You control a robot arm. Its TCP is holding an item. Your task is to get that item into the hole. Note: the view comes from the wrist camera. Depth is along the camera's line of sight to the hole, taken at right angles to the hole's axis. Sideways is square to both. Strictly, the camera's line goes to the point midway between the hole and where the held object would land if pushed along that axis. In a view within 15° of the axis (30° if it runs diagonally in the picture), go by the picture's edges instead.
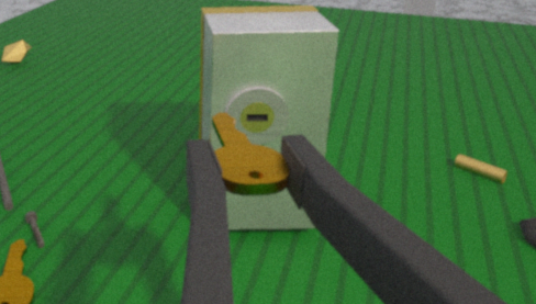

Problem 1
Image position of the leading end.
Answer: (222,116)
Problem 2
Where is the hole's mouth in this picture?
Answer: (257,117)
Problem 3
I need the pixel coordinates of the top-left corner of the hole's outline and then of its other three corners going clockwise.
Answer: (246,114), (268,113), (267,121), (246,121)
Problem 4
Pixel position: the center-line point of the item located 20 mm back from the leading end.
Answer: (237,145)
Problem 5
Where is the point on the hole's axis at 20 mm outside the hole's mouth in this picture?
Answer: (268,141)
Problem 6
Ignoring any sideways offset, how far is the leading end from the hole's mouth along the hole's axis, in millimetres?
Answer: 40.8 mm
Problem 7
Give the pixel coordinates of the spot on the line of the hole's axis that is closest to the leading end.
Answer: (282,171)
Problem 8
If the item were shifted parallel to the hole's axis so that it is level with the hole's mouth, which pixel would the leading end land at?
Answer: (207,70)
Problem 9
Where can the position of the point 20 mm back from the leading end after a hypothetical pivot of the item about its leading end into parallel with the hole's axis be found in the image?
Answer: (232,146)
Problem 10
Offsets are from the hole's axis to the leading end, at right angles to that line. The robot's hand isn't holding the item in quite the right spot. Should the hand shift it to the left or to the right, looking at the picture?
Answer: It should shift it to the right.
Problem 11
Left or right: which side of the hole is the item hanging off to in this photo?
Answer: left
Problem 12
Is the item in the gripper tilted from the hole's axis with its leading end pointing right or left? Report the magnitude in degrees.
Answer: 4.1° left
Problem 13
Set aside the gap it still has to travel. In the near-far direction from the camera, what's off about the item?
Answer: It's too near the camera.
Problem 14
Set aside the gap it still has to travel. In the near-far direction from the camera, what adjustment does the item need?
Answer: Move it farther from the camera.
